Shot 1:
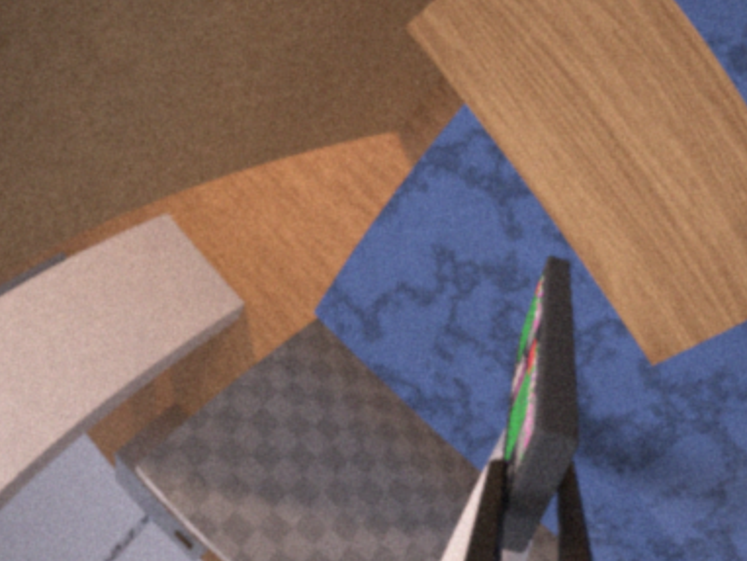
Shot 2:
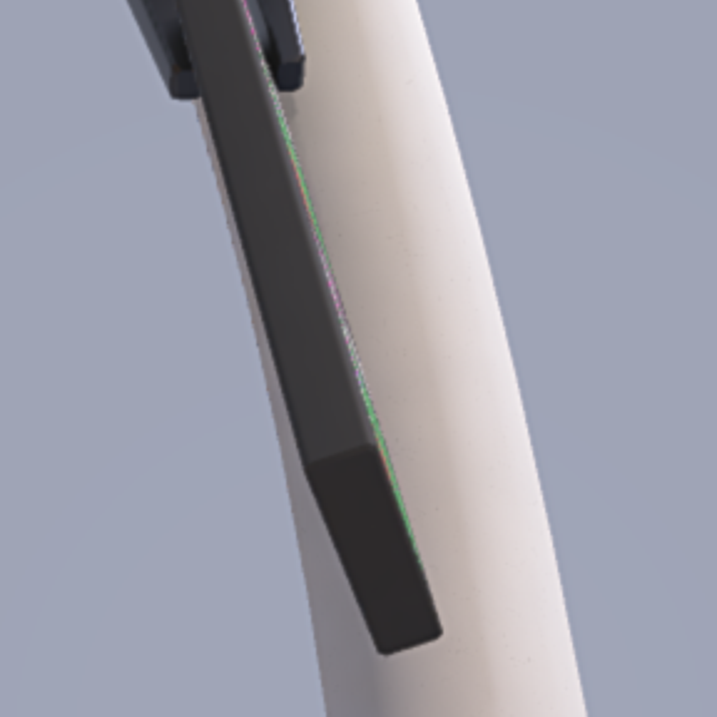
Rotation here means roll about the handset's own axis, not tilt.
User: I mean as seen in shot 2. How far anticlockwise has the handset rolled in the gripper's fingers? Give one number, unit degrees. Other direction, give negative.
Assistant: 19
